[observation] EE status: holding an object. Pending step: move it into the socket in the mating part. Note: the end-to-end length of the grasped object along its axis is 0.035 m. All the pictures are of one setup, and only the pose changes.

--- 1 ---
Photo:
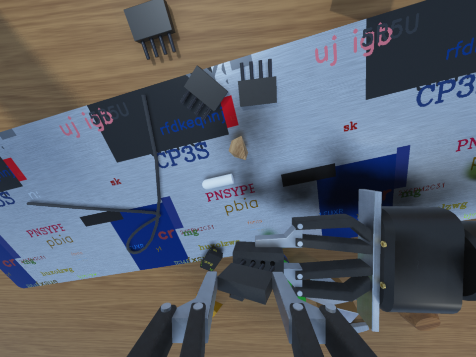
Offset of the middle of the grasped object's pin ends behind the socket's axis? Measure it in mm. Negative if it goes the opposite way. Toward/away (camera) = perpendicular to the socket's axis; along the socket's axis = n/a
-3
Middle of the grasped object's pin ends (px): (258, 264)

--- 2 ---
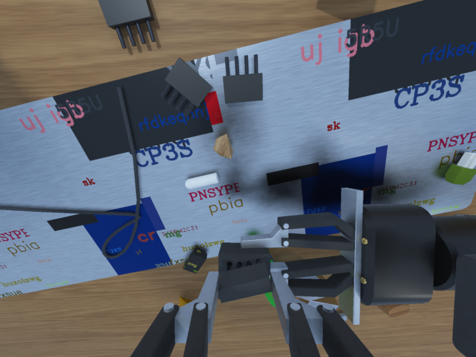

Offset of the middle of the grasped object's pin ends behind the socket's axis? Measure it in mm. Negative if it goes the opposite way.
-2
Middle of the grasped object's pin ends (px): (243, 263)

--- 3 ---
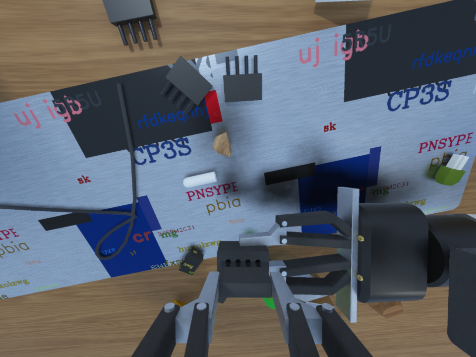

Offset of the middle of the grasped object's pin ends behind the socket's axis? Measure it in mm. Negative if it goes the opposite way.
0
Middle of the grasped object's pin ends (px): (243, 263)

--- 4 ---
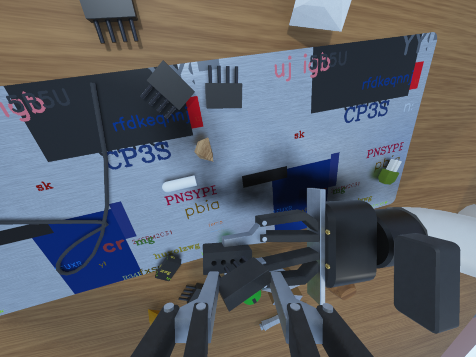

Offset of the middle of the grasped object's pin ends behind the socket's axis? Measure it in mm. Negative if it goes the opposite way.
-3
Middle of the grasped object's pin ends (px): (230, 265)

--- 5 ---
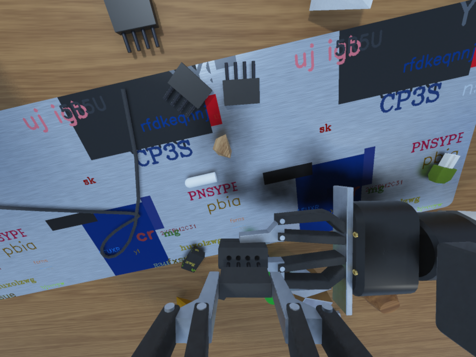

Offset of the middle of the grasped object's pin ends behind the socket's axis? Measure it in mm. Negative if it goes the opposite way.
0
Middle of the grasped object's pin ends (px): (243, 263)

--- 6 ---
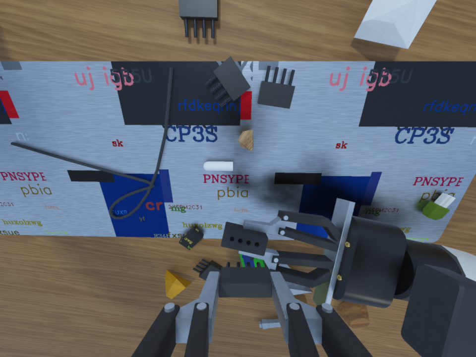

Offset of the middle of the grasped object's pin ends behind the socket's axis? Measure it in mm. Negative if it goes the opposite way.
7
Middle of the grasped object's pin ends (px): (243, 263)

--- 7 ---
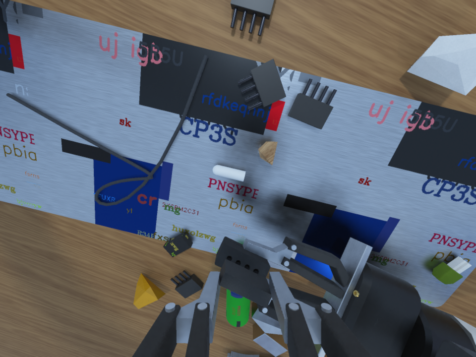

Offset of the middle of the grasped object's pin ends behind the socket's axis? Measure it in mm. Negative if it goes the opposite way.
0
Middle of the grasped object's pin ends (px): (242, 266)

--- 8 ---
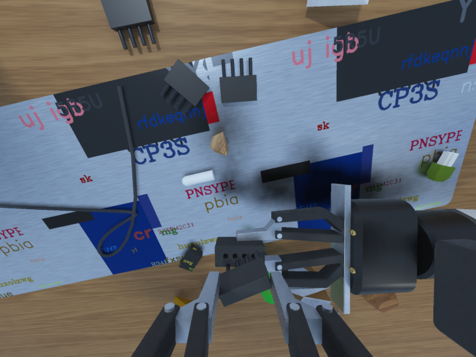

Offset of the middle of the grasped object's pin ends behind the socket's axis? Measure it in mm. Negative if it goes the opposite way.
-1
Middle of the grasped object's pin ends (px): (241, 259)
